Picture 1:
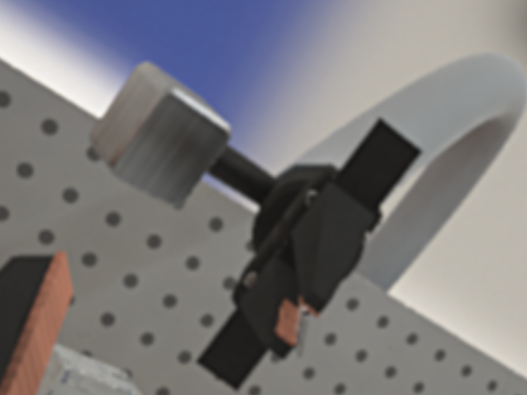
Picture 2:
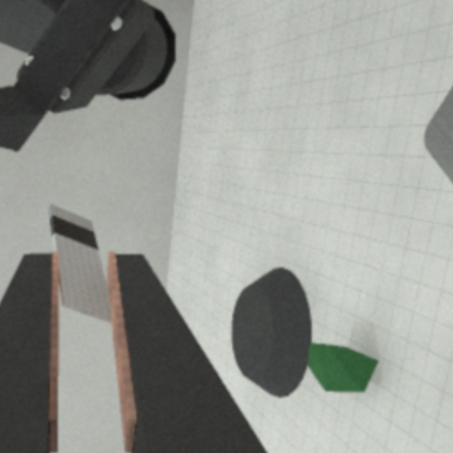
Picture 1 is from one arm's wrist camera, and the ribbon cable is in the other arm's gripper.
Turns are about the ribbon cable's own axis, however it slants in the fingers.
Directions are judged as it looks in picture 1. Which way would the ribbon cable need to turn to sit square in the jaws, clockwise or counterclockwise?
Clockwise
